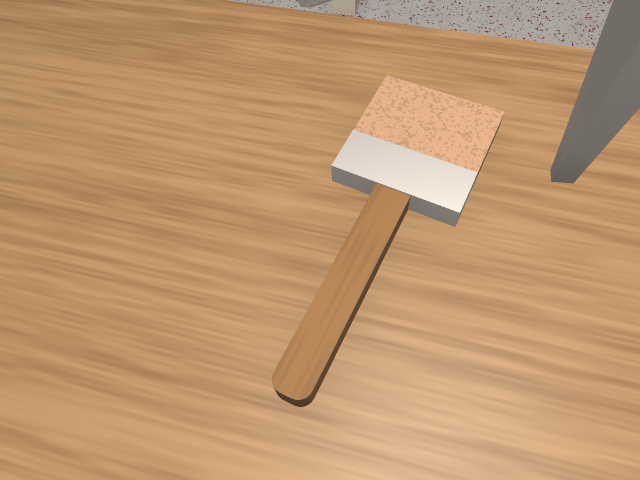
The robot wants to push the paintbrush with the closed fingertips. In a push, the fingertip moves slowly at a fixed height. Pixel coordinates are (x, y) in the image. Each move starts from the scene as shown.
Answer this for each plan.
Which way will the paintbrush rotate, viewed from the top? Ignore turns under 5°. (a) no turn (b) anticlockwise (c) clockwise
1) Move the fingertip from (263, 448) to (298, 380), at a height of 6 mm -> a
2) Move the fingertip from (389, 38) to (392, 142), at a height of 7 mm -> a
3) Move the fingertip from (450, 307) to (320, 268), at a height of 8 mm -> c
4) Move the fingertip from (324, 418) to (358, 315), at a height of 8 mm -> a
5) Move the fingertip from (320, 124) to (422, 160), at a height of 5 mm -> c
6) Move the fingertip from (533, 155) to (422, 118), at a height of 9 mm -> b
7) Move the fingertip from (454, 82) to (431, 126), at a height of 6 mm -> a
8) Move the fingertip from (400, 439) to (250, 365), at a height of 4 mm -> c
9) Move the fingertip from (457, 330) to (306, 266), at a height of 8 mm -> c
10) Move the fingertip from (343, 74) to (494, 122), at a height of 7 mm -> c
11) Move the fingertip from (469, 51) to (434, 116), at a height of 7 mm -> a
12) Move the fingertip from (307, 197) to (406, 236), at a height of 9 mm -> b
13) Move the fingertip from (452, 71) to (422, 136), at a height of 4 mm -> a
